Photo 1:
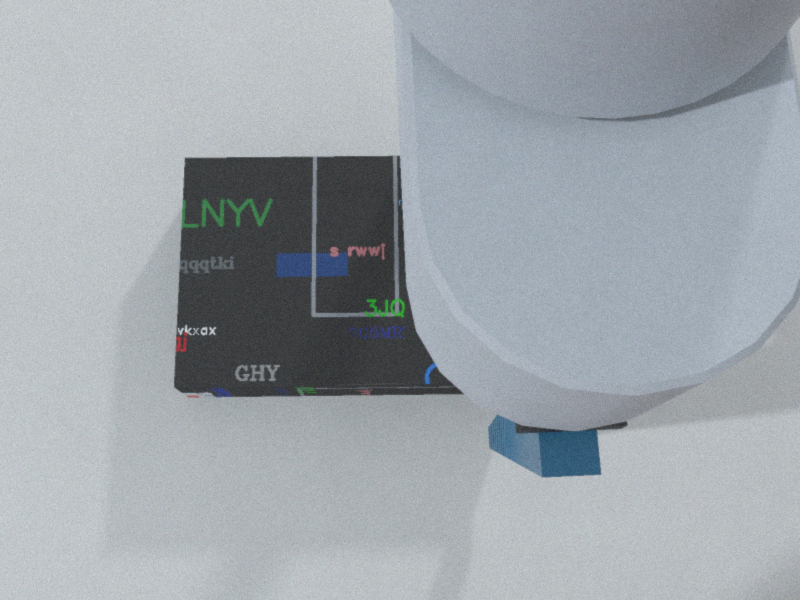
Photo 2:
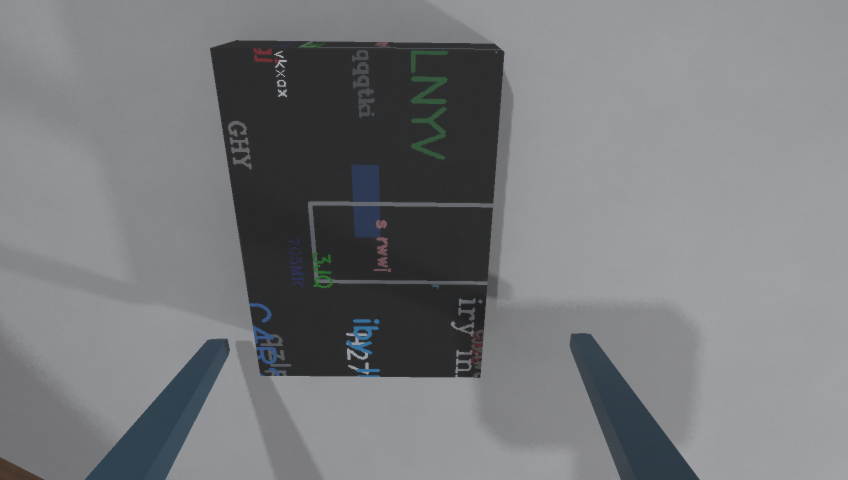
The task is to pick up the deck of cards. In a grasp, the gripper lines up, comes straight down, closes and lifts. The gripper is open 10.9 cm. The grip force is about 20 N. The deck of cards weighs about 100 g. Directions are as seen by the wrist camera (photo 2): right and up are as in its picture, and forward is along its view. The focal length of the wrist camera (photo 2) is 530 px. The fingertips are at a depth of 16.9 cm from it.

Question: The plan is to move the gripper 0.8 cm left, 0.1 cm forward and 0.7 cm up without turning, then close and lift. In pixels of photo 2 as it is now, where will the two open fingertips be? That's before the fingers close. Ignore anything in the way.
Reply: (204, 321) and (544, 316)

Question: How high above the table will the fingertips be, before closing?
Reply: 0.8 cm

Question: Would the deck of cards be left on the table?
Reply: No.
